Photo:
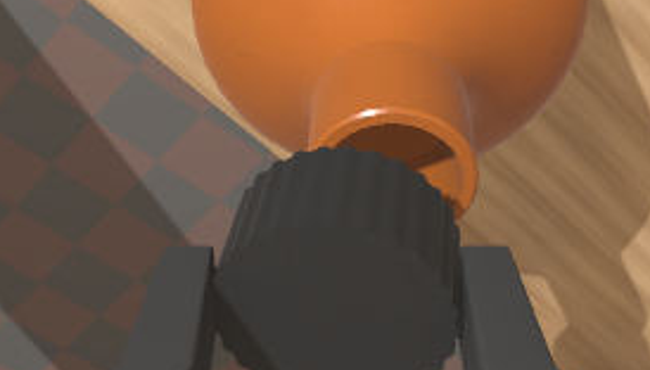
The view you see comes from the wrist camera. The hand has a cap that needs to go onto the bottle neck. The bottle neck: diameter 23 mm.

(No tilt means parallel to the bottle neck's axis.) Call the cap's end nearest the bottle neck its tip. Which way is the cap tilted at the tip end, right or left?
Right
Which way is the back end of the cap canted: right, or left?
It's canted left.
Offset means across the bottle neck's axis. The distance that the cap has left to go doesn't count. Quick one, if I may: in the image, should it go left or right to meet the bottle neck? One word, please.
right
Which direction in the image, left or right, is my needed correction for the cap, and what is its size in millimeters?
Right, 5.7 mm
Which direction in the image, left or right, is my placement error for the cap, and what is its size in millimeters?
Left, 5.7 mm
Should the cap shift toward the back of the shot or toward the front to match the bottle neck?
Toward the front
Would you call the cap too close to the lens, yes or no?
No
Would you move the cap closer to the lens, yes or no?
Yes
